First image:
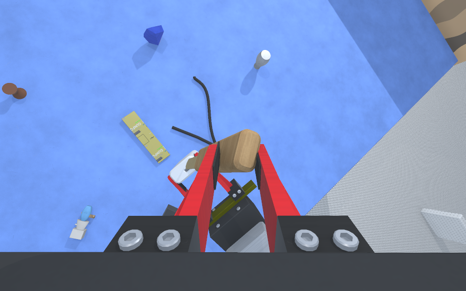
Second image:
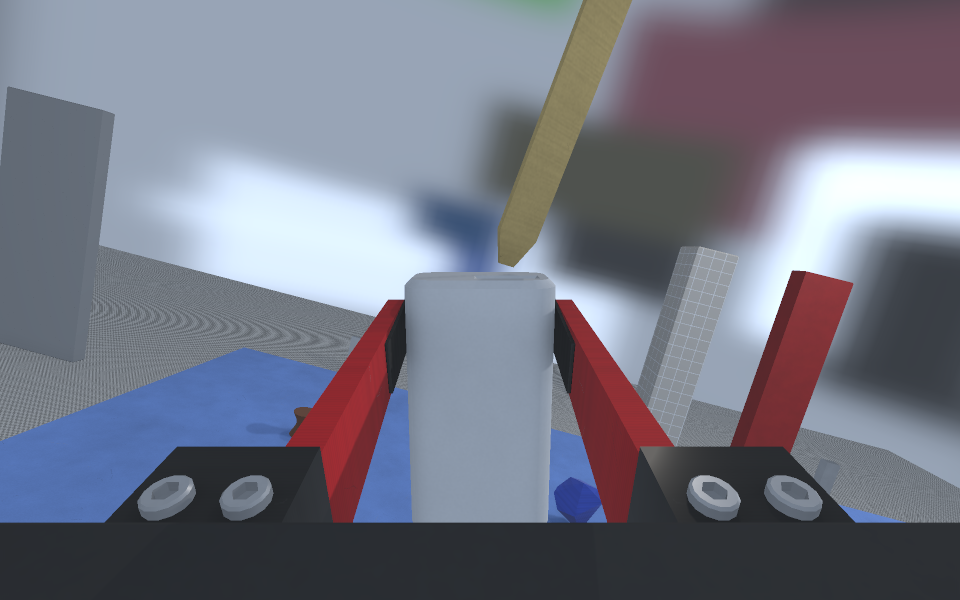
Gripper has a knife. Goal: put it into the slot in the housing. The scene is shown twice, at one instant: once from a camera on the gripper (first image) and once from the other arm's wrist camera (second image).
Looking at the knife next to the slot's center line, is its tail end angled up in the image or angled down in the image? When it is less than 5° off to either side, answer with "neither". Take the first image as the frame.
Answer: Up
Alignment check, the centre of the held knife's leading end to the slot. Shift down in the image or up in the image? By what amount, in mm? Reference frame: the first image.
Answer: Down, 4.4 mm
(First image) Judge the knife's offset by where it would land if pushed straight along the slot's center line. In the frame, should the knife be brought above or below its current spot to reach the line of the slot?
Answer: Below
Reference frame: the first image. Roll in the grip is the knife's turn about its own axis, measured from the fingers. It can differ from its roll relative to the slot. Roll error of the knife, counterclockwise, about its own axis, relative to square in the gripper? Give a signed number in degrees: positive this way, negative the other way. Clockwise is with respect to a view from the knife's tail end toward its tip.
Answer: -15
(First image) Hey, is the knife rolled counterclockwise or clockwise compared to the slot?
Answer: Counterclockwise
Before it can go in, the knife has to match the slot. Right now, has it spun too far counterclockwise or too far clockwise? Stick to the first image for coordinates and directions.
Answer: counterclockwise
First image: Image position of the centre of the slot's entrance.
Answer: (189, 167)
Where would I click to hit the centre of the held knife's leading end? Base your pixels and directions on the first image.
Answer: (186, 164)
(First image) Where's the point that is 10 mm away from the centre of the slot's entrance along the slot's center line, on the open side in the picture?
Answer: (188, 169)
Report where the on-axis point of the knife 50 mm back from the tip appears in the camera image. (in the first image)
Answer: (196, 162)
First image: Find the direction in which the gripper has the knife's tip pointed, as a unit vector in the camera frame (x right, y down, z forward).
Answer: [-0.39, 0.13, 0.91]
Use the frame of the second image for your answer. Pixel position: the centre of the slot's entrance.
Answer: (506, 276)
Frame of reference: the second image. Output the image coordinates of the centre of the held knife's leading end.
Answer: (505, 265)
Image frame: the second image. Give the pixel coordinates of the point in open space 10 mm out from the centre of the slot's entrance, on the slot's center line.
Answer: (506, 236)
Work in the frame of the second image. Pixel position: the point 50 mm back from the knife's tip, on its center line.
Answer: (582, 67)
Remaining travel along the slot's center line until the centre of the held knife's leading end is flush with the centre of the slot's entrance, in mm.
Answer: 2.4 mm
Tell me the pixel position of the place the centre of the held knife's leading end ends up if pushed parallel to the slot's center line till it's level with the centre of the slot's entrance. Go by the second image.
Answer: (505, 274)
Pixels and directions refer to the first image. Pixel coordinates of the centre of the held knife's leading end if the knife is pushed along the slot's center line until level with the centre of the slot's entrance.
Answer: (186, 164)
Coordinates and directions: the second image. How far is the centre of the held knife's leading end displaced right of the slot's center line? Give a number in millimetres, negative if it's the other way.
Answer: -0.2
